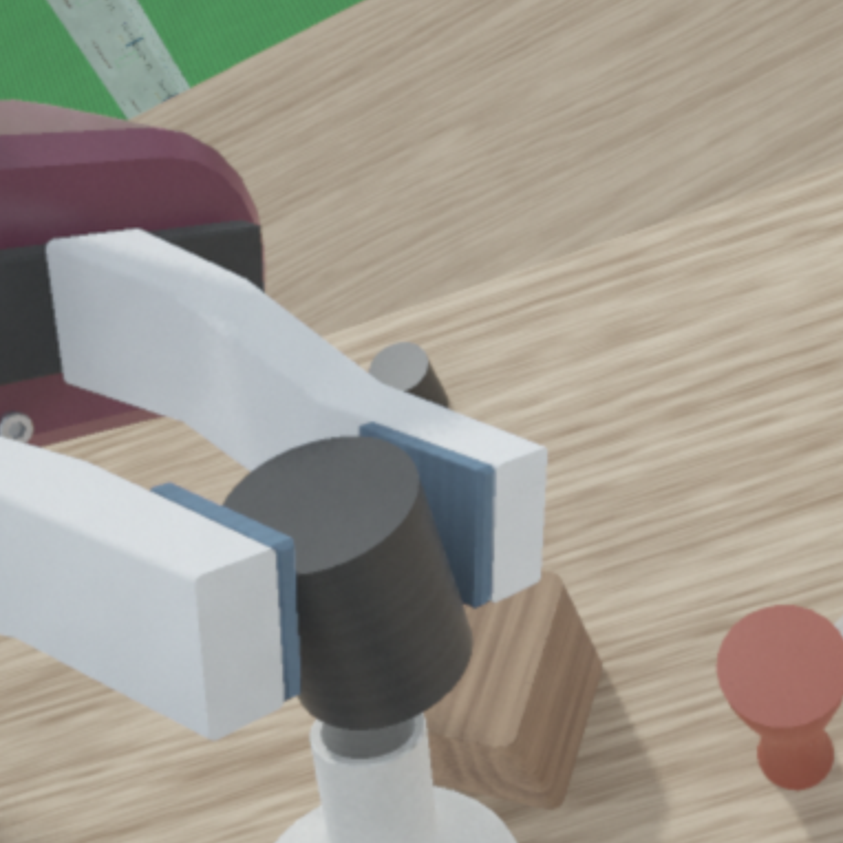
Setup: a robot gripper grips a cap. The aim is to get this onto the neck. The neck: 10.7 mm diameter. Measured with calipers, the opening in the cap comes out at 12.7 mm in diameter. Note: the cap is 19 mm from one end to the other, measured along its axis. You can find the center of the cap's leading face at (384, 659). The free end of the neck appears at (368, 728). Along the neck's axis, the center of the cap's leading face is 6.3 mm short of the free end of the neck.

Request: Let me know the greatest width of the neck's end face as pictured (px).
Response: 117 px
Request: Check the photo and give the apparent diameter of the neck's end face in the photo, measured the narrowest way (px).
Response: 72 px
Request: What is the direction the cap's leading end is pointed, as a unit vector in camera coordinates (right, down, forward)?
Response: [0.17, 0.70, 0.70]
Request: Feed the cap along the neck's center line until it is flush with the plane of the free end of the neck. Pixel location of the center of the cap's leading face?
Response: (390, 712)
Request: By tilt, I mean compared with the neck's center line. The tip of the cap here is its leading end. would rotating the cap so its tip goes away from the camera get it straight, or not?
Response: no
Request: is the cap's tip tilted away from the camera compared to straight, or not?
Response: yes
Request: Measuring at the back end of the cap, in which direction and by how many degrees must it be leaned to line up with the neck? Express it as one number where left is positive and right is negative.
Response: -11.2°
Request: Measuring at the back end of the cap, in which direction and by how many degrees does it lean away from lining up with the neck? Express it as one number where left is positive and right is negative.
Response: +11.2°
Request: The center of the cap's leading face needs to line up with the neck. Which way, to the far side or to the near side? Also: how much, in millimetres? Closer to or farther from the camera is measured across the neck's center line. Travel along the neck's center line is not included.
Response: near side, 1.8 mm
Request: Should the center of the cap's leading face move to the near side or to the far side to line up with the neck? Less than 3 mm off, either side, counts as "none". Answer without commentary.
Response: none
